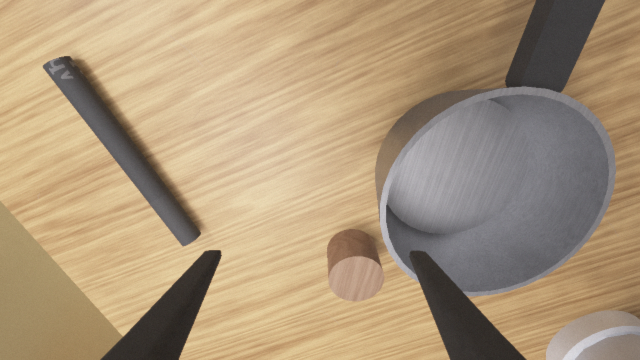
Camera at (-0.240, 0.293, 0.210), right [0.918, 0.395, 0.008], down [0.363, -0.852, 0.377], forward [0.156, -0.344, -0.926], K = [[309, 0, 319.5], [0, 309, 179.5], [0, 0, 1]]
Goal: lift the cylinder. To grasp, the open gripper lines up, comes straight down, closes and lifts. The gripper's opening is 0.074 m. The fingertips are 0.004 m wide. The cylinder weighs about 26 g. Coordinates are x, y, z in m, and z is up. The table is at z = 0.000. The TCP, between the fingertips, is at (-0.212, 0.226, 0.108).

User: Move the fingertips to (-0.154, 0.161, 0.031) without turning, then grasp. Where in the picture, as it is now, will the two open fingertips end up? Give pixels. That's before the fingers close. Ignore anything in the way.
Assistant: (303, 284) and (405, 284)

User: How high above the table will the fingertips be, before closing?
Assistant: 0.031 m

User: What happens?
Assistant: It's held firmly, and lifts cleanly.

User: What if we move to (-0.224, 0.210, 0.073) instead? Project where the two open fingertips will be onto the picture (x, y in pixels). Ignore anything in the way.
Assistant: (209, 227) and (354, 228)

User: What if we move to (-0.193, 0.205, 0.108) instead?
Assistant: (251, 304) and (425, 305)

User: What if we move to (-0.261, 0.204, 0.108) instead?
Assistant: (82, 255) and (271, 256)

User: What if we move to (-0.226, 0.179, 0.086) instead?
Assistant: (181, 288) and (328, 289)

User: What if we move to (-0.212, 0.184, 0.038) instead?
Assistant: (233, 239) and (347, 239)

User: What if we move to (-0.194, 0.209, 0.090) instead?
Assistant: (258, 270) and (413, 271)

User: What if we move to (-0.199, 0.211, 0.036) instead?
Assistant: (266, 210) and (383, 210)

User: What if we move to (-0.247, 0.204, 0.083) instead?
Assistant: (152, 233) and (308, 233)
